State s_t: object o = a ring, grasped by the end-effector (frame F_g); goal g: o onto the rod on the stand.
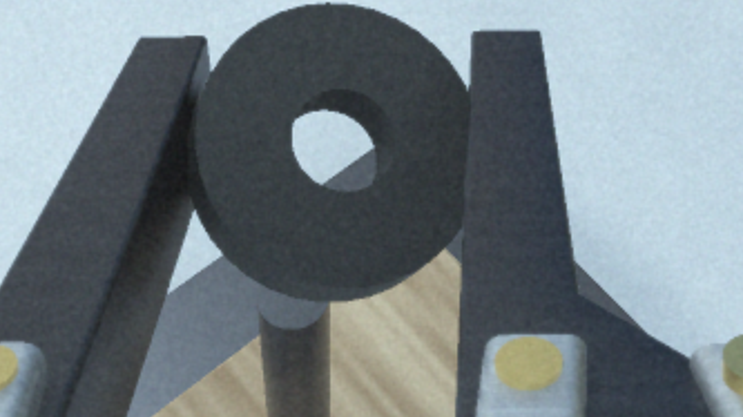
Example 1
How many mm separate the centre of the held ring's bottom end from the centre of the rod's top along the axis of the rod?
36.2 mm
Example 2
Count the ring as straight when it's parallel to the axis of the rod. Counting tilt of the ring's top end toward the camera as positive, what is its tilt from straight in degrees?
14°
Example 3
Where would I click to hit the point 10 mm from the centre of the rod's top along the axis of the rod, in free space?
(291, 255)
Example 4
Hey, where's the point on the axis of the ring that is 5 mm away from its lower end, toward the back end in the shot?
(340, 144)
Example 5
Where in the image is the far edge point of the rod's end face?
(292, 261)
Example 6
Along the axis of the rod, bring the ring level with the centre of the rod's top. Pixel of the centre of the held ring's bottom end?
(328, 321)
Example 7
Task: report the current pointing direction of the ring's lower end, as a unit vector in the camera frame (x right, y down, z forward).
[-0.34, 0.44, 0.83]
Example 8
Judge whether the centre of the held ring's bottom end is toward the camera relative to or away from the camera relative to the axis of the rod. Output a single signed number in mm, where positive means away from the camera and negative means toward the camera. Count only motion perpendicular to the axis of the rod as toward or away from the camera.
-3.5
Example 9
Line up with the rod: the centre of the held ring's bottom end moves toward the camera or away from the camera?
away
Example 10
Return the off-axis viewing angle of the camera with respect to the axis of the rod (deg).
26 deg
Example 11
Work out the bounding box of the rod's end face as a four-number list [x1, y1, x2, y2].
[256, 261, 329, 329]
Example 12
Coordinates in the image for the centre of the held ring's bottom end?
(327, 159)
